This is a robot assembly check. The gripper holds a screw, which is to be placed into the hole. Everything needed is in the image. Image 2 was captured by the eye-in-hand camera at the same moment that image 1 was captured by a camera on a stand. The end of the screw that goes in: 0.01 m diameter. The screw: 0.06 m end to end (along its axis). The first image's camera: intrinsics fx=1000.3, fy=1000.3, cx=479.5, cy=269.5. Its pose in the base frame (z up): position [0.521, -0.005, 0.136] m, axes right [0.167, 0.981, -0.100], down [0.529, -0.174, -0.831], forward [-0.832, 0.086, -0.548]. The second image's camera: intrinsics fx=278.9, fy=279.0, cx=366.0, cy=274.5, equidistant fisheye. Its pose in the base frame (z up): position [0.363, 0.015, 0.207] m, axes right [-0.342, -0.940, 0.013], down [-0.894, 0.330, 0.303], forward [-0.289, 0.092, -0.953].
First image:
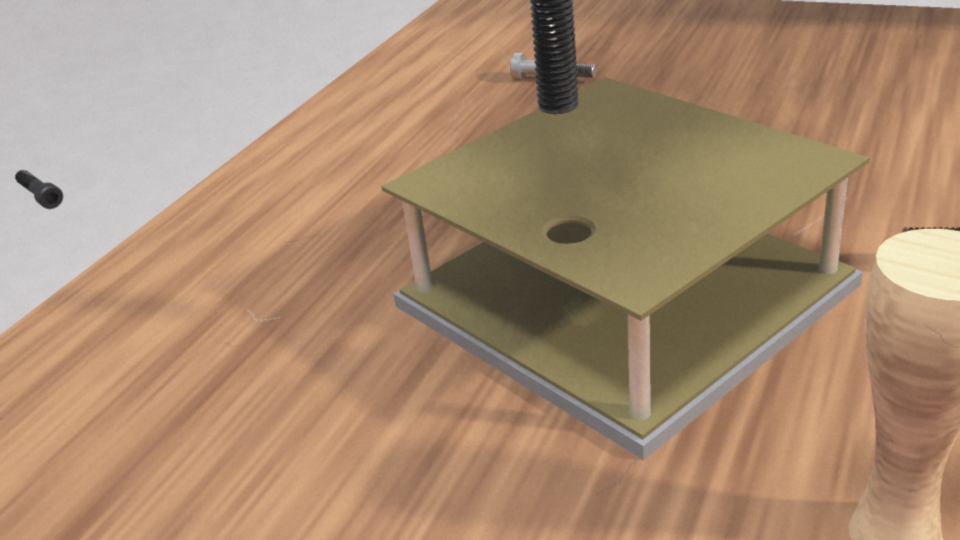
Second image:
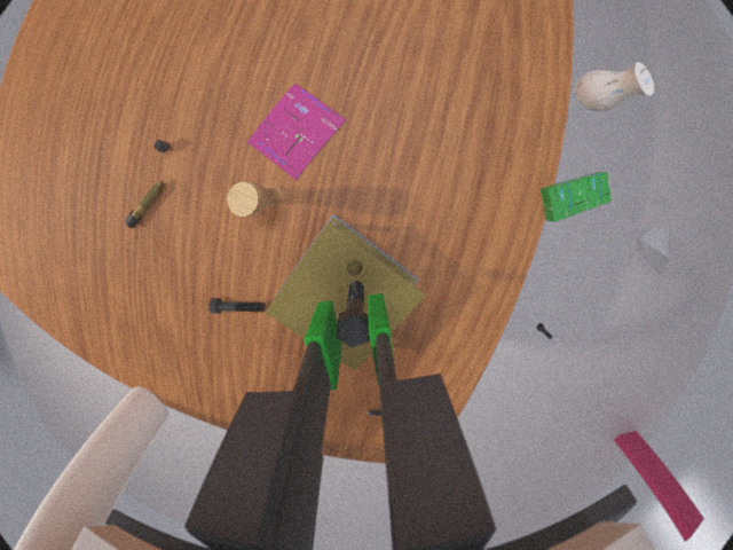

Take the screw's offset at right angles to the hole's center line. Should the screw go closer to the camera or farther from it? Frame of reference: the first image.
Closer

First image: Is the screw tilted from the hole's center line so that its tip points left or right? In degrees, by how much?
0 degrees

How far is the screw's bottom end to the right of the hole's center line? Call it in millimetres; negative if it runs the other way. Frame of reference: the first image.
-1

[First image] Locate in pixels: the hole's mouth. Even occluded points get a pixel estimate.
x=568, y=229

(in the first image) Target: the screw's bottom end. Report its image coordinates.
x=558, y=106

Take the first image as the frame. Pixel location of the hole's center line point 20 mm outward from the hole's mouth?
x=564, y=158

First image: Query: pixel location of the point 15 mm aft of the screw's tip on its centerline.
x=554, y=45

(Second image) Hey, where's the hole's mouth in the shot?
x=355, y=268

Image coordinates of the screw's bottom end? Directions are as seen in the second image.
x=356, y=287

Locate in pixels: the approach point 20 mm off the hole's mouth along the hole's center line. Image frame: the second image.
x=354, y=276

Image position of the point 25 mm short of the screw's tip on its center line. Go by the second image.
x=355, y=302

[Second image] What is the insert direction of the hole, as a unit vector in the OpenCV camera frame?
[-0.01, -0.30, 0.95]

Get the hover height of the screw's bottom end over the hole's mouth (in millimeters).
32

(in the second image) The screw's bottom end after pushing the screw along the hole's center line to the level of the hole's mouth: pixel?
x=357, y=273

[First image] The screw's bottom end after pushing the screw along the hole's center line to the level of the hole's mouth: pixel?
x=565, y=221
